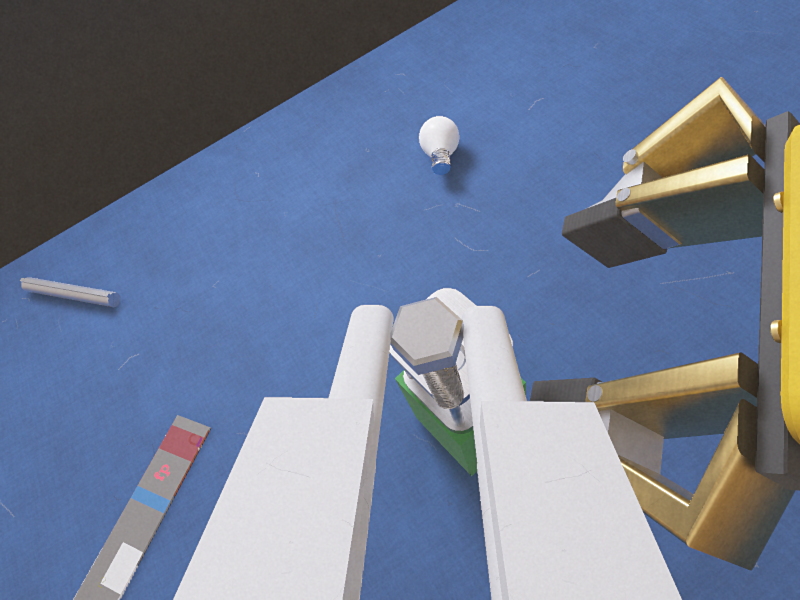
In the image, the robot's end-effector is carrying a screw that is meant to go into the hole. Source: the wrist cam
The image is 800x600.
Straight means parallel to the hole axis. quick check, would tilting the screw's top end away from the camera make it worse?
no
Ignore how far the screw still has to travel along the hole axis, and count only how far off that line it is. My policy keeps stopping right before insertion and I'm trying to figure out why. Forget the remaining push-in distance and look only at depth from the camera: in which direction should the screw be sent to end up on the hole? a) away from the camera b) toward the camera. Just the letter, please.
a
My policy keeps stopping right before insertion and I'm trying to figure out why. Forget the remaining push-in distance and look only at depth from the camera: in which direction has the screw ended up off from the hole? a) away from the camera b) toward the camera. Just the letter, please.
b
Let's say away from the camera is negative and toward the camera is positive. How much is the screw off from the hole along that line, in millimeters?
+17 mm
